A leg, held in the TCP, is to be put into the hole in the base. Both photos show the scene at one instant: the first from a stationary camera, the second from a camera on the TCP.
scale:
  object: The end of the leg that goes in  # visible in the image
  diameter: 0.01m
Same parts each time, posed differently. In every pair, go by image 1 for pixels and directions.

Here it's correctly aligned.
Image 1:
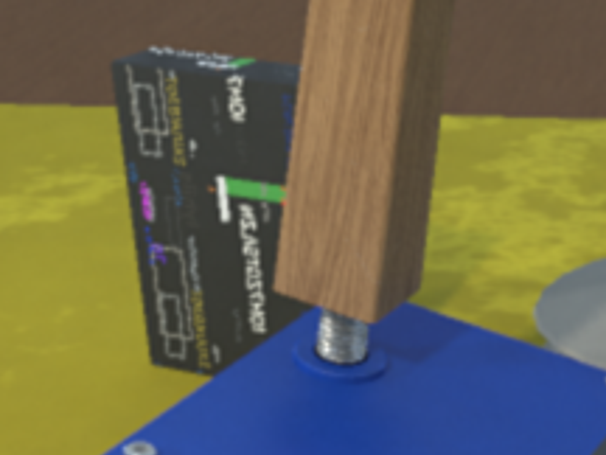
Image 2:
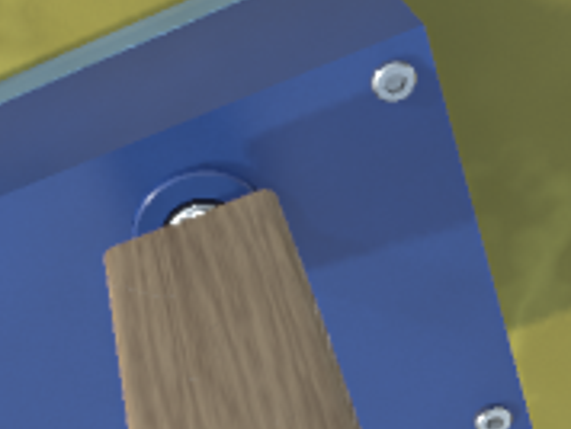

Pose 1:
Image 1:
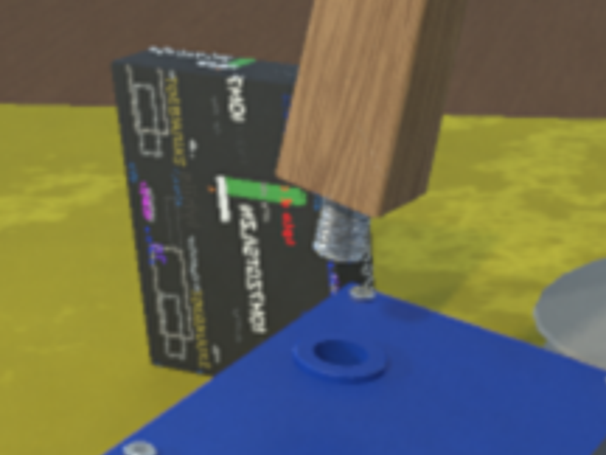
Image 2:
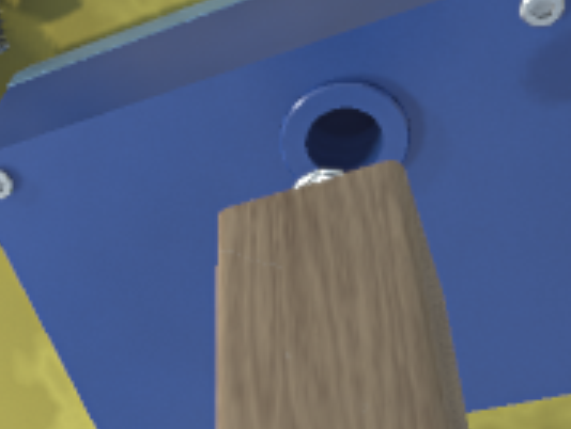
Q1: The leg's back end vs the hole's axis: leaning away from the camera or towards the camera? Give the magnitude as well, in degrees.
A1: 0.8° away
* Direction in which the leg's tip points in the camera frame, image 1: [-0.29, 0.83, 0.49]

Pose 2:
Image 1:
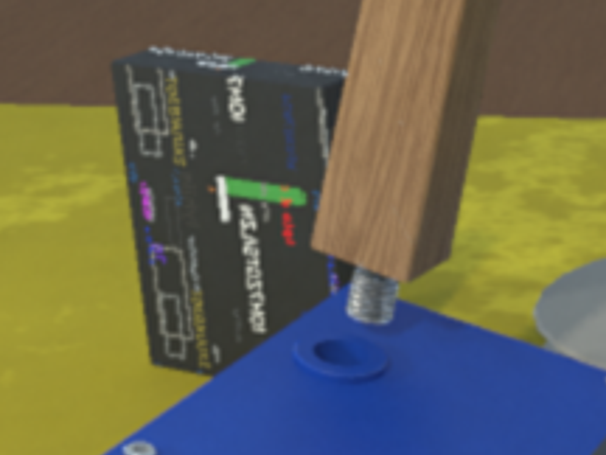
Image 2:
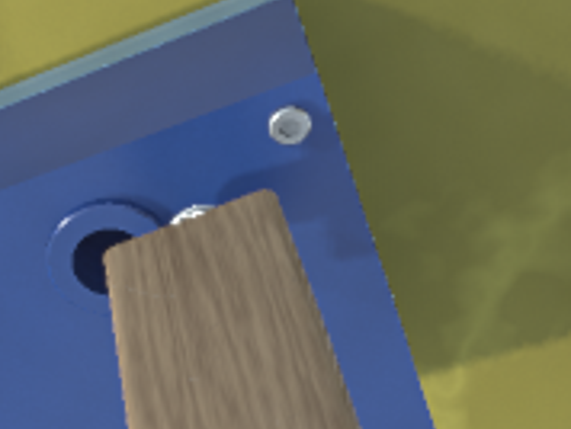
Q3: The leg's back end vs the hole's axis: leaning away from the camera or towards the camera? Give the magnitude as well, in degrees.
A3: 3.0° away
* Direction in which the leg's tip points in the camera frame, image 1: [-0.26, 0.85, 0.46]

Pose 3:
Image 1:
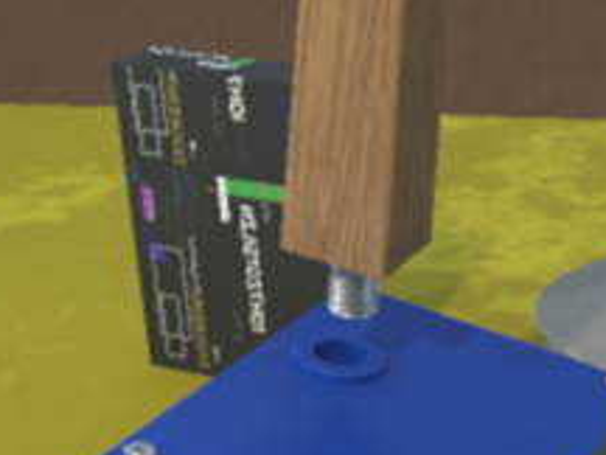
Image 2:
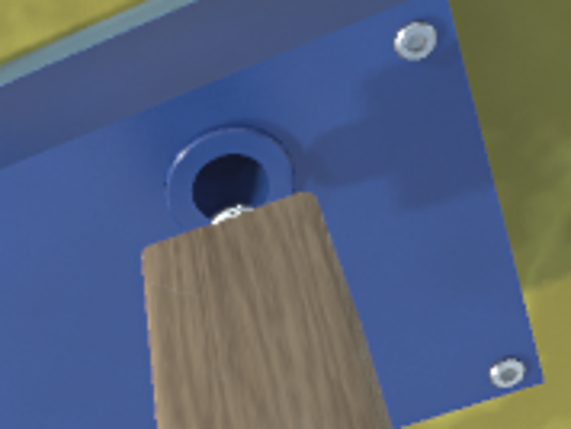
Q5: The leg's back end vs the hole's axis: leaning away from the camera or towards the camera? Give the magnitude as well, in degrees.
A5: 2.1° towards
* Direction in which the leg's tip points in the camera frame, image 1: [-0.16, 0.82, 0.55]

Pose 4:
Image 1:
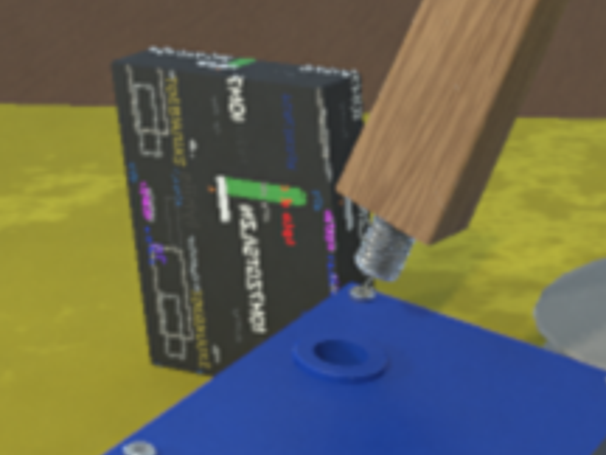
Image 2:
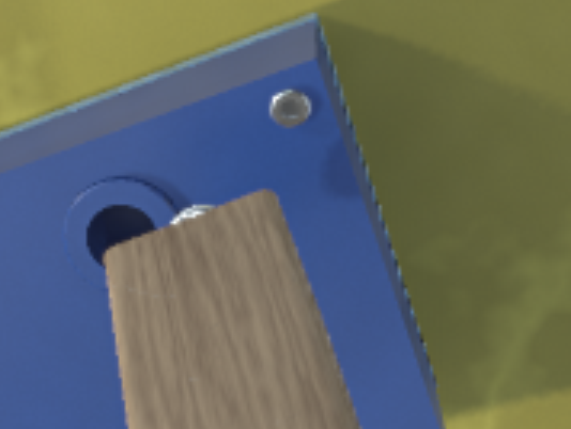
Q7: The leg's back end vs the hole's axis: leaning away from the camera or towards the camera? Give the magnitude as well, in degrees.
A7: 1.4° away
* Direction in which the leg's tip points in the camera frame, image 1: [-0.45, 0.78, 0.43]
